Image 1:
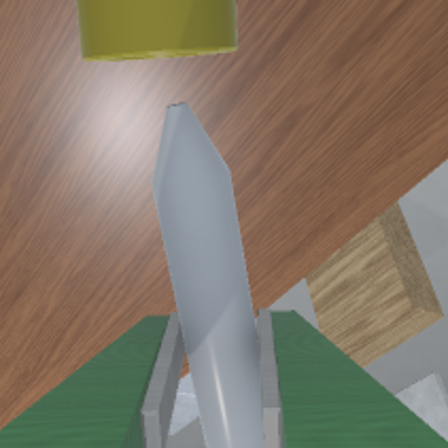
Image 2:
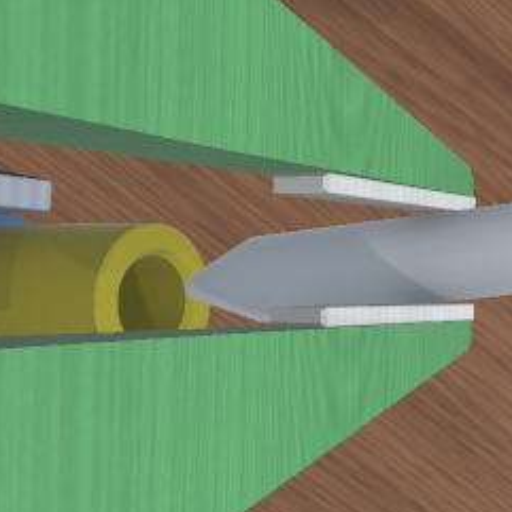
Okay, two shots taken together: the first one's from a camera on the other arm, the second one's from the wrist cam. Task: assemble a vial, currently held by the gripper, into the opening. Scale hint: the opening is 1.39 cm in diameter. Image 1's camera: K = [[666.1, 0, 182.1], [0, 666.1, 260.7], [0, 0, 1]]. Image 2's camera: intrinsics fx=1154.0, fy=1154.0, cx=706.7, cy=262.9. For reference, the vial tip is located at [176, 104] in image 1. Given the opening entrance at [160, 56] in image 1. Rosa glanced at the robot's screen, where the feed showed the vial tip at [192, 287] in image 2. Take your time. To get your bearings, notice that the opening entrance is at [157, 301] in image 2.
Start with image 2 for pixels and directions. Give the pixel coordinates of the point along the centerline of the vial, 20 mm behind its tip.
[315, 272]

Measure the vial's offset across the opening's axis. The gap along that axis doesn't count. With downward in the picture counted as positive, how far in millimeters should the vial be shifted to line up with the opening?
+2.1 mm

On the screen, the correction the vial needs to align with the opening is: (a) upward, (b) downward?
(b) downward

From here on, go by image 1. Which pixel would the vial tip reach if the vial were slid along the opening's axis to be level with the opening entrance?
[173, 55]

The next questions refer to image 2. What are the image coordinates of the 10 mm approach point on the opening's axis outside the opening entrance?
[214, 302]

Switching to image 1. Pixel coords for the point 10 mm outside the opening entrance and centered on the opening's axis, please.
[165, 123]

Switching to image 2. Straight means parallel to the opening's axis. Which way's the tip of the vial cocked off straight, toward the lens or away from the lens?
Toward

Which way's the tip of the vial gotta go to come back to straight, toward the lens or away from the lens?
Away

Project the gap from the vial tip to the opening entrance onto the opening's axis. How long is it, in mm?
7.2 mm

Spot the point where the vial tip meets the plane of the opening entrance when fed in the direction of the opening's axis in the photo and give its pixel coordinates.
[152, 287]

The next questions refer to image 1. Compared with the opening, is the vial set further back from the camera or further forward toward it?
Further forward
